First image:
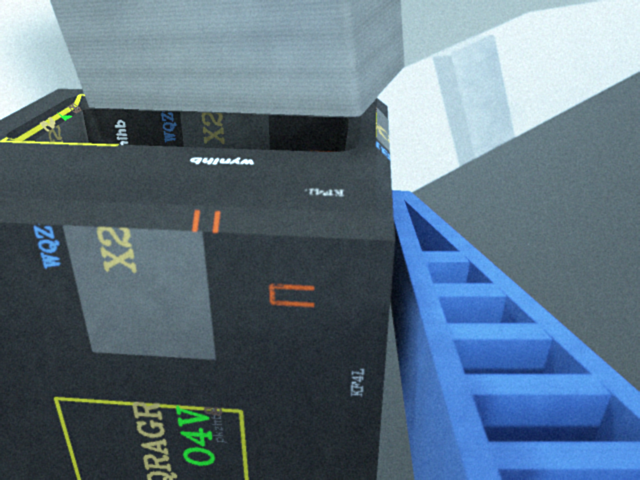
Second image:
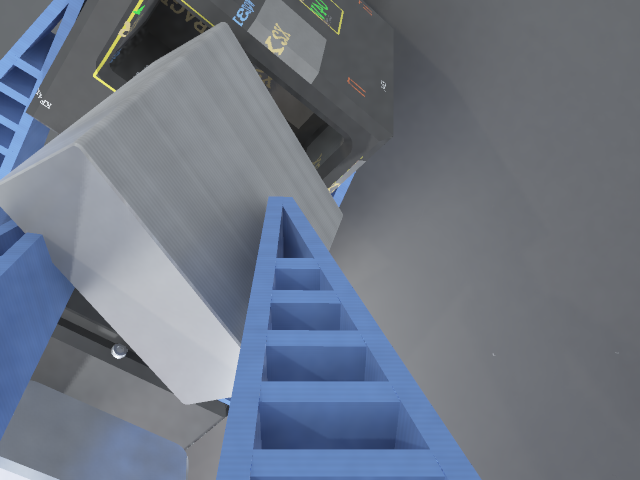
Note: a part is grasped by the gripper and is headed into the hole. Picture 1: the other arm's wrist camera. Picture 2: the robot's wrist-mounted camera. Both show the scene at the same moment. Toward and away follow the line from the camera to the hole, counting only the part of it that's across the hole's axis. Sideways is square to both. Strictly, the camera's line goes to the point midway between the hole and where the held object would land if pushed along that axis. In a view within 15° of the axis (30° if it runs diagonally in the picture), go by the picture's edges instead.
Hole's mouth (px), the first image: (197, 119)
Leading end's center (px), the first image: (242, 88)
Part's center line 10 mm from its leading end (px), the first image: (227, 19)
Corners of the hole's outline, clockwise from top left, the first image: (16, 136), (81, 97), (350, 104), (343, 147)
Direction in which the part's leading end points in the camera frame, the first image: [0.14, 0.83, 0.54]
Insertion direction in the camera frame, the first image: [0.00, 0.88, 0.48]
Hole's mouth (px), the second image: (227, 108)
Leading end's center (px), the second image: (251, 143)
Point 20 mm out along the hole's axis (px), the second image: (202, 160)
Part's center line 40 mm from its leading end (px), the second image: (159, 269)
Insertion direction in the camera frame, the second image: [0.10, -0.63, 0.77]
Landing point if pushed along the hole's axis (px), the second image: (256, 131)
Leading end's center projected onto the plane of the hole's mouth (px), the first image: (244, 121)
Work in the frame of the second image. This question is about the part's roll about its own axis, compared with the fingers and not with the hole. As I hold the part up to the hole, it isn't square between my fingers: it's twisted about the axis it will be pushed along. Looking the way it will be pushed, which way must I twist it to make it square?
Clockwise
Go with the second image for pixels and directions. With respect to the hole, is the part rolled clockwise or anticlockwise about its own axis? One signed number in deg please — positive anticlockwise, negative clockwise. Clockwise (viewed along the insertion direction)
-19
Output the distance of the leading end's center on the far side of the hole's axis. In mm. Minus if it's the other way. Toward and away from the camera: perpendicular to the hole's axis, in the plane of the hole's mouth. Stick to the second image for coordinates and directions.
2
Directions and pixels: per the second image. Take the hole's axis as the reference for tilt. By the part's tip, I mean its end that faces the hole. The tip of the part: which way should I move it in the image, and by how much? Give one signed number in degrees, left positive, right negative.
9°
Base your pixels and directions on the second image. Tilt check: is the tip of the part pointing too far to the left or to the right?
right
